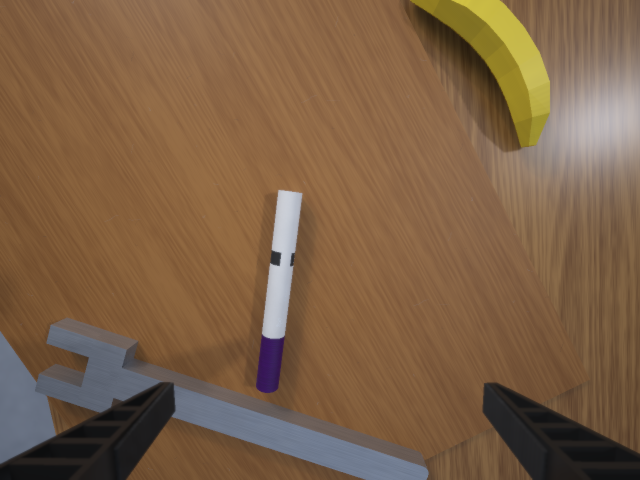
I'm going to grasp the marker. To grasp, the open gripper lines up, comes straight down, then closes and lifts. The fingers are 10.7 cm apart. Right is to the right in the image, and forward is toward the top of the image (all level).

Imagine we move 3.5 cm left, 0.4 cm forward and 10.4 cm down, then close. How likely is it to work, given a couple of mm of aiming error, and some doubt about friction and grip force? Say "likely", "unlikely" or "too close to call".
unlikely
